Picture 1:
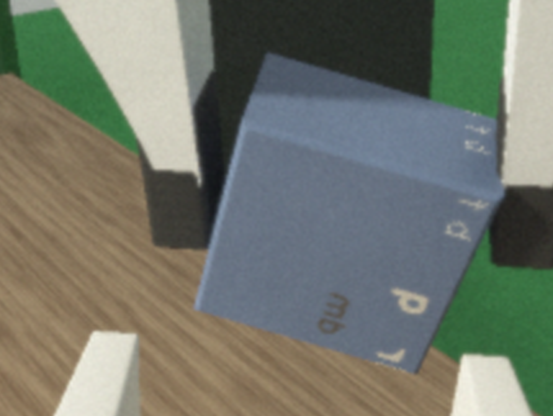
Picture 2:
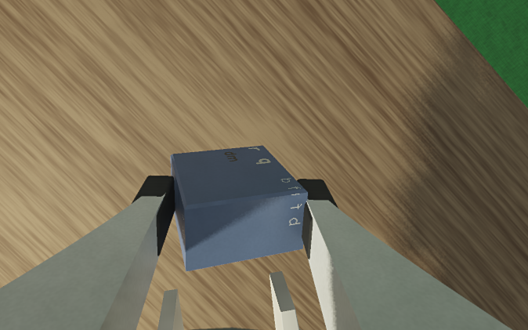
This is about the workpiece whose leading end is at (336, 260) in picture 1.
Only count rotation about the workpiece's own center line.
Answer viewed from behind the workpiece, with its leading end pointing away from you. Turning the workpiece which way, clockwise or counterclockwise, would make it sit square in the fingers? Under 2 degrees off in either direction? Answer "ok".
Clockwise

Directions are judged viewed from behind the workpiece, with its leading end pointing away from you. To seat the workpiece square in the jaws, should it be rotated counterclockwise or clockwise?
Clockwise
